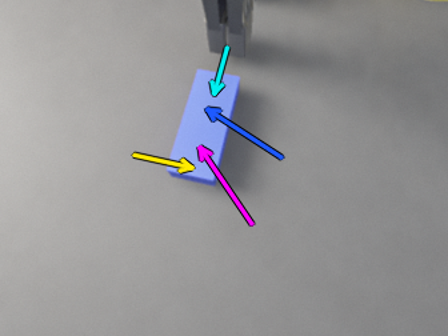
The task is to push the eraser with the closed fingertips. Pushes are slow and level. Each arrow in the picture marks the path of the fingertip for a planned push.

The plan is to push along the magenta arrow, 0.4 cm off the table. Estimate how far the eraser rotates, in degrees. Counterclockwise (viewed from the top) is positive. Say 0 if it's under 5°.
-38
